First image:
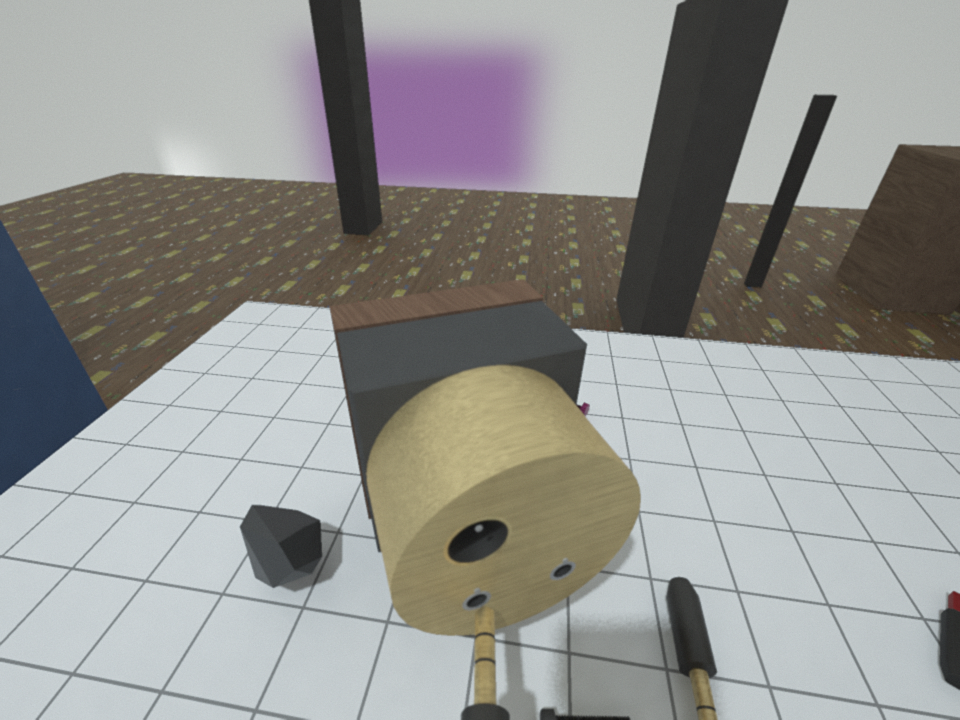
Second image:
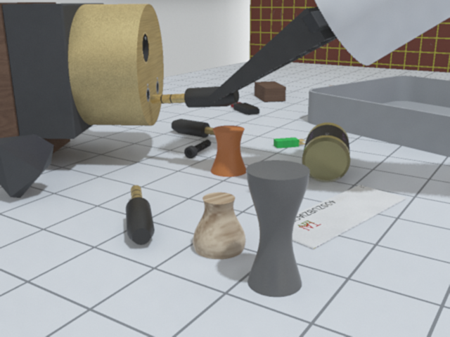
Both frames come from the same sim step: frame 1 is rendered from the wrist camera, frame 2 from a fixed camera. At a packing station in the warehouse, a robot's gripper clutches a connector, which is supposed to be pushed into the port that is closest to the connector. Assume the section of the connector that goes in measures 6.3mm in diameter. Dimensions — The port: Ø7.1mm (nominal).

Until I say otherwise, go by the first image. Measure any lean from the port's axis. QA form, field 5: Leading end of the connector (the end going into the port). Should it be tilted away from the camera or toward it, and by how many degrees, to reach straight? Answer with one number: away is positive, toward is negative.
-11°
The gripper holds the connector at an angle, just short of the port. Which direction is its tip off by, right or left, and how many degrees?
Right, 19 degrees
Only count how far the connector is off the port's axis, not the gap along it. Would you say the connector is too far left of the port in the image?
No
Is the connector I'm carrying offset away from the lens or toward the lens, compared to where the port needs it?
It's offset away from the lens.
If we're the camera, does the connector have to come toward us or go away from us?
toward us
